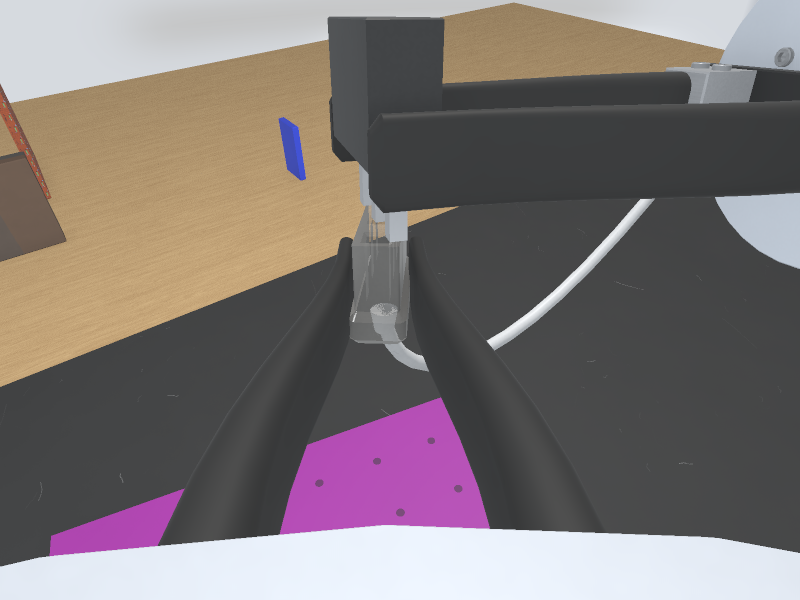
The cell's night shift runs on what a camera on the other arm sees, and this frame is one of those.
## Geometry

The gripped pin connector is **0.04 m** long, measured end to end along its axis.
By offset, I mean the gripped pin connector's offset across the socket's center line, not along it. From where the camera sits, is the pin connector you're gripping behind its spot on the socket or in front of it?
In front
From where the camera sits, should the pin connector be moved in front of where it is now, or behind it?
behind
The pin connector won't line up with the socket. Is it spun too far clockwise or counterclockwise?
It's spun 19° too far counterclockwise.
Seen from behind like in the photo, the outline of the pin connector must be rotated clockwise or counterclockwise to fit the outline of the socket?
clockwise
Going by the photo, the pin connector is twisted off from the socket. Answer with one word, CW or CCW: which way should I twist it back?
CW
